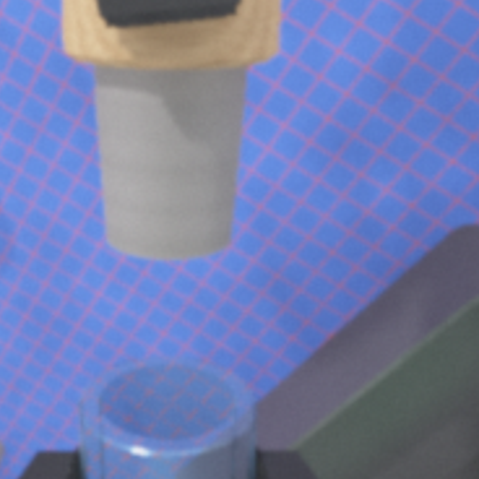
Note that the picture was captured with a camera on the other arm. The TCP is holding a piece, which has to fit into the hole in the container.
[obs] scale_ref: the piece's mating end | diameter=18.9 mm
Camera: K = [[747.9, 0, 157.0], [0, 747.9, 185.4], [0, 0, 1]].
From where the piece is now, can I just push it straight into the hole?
Yes. It's lined up and straight, so guide it straight in.
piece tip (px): (169, 237)
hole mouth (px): (167, 398)
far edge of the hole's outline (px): (167, 364)
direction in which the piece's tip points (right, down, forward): [-0.01, 0.96, 0.27]
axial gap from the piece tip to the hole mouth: 24 mm
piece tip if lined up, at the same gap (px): (167, 237)
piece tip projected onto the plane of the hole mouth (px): (169, 398)
